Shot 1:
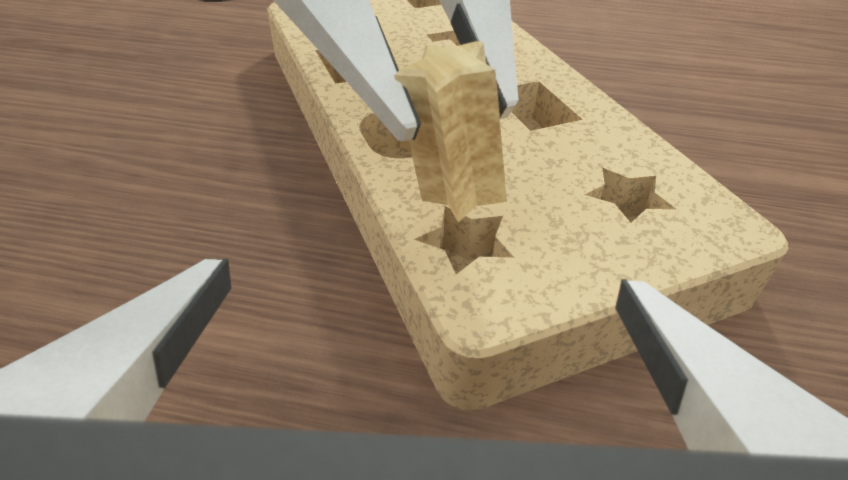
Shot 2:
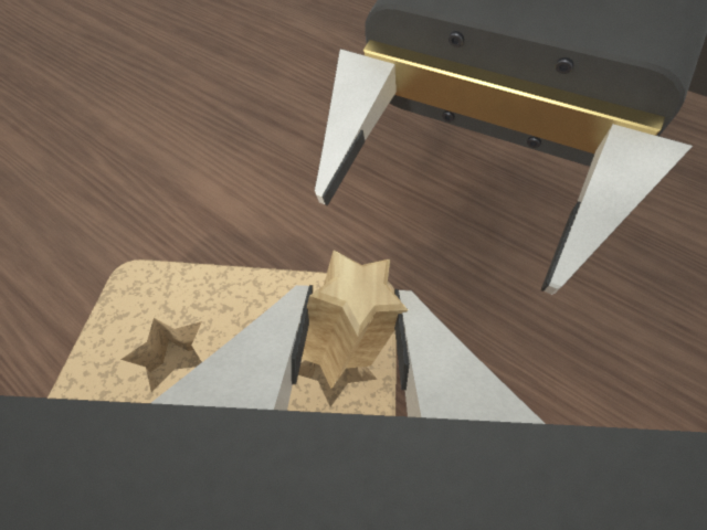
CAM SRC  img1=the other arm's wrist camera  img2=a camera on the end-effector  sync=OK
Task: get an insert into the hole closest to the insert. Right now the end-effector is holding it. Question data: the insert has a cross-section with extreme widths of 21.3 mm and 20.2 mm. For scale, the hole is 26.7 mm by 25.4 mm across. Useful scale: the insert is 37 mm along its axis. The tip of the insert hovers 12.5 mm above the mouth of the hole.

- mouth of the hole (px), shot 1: (466, 237)
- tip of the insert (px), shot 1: (466, 195)
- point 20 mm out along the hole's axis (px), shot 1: (472, 176)
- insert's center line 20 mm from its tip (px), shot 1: (456, 127)
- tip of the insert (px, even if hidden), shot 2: (333, 351)
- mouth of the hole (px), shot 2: (334, 362)
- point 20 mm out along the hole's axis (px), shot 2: (334, 331)
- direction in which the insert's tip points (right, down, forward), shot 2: [-0.20, 0.54, 0.82]
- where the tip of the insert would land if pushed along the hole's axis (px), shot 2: (334, 369)
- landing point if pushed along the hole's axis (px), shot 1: (462, 232)
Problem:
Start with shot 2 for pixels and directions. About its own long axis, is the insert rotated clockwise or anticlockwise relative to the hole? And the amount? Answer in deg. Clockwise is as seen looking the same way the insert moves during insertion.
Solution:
1.4° anticlockwise
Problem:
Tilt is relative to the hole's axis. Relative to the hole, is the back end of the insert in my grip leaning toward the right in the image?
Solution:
Yes
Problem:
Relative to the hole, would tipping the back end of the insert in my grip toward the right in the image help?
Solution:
No
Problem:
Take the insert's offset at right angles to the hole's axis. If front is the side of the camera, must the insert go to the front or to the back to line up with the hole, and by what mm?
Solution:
To the back, 2 mm.
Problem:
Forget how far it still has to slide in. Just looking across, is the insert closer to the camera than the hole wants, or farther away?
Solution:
closer
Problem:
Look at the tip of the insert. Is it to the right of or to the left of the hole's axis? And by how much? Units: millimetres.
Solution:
0 mm
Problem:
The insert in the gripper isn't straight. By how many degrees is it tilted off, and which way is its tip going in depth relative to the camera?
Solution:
4.6°, tip away from the camera
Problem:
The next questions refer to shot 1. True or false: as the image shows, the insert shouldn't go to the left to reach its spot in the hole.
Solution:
True
